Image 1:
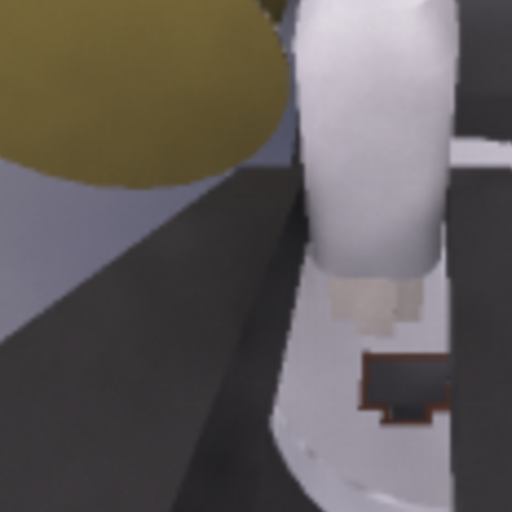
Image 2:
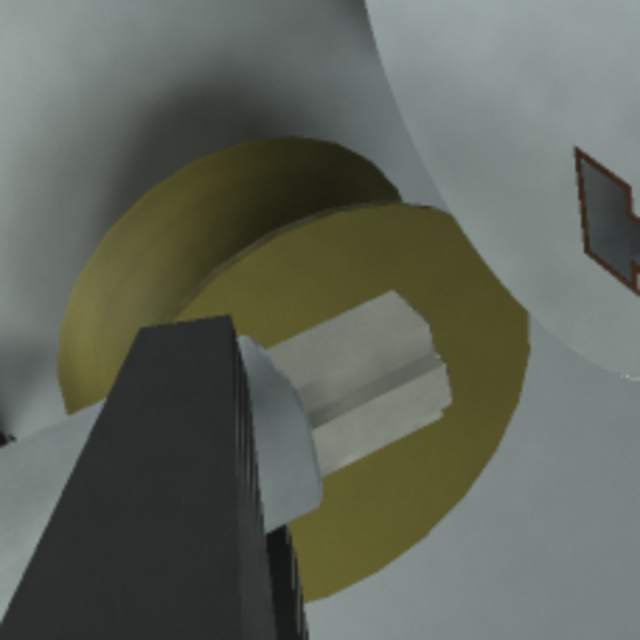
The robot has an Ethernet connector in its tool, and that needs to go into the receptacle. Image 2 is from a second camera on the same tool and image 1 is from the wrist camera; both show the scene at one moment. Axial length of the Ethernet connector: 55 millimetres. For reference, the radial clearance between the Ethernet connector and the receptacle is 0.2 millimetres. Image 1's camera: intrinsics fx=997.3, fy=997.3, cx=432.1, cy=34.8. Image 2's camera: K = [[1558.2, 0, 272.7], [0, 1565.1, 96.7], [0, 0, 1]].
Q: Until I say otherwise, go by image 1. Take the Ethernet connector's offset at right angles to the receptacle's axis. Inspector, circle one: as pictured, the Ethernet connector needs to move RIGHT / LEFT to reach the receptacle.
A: Right
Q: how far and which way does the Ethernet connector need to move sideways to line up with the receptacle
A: 4 mm right
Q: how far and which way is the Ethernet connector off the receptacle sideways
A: 4 mm left
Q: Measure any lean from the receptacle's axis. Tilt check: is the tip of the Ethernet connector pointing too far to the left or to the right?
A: left
